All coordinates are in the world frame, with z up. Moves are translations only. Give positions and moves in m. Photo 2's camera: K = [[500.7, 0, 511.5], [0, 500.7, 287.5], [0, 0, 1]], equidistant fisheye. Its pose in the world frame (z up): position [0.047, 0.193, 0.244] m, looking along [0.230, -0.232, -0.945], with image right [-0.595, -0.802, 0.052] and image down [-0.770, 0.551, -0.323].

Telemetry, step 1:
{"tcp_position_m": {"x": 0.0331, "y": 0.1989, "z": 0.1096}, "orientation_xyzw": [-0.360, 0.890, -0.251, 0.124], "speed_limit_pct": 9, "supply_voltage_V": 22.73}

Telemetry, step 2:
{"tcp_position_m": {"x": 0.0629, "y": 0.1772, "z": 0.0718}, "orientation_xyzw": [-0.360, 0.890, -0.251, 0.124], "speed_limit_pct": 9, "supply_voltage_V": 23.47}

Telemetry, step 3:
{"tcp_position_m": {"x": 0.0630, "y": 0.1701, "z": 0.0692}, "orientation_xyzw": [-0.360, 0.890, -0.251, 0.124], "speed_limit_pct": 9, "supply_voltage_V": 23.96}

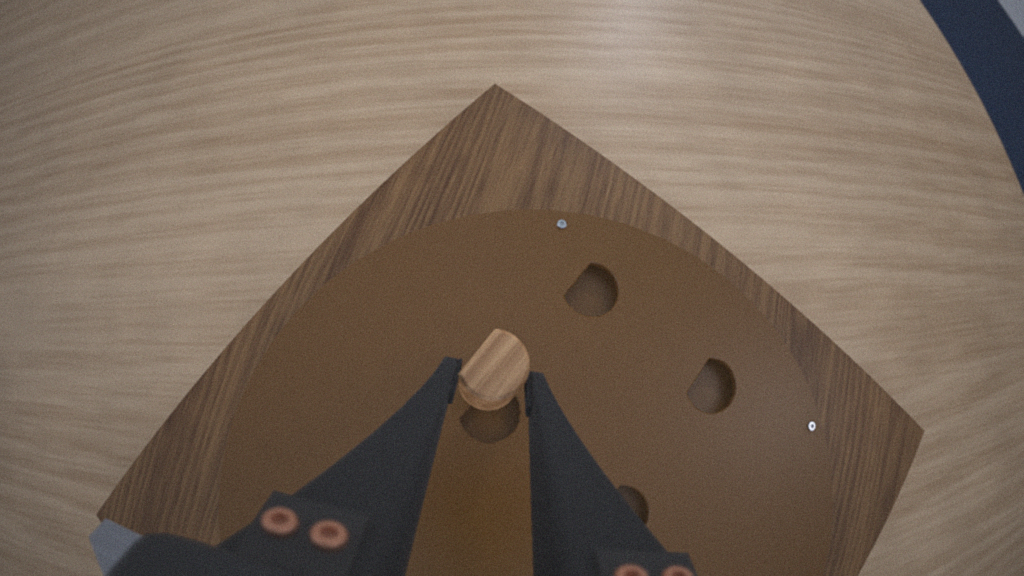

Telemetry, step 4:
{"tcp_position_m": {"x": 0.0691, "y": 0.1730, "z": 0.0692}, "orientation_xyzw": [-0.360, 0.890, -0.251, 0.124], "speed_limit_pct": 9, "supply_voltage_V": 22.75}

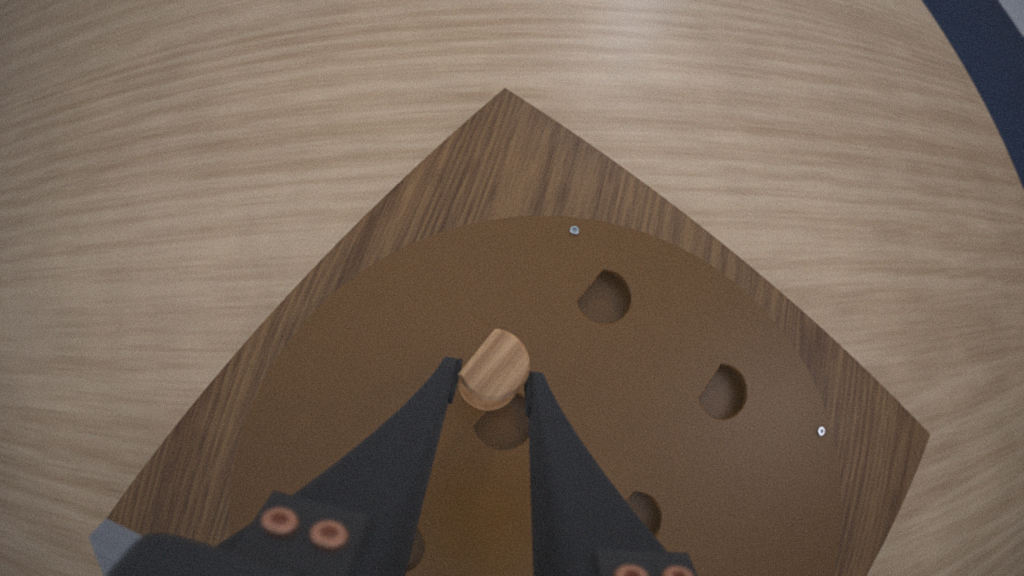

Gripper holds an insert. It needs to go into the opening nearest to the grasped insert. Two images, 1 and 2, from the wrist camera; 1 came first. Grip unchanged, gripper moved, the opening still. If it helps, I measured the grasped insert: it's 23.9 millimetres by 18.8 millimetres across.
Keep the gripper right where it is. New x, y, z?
{"x": 0.0691, "y": 0.1730, "z": 0.0692}
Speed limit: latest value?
9%
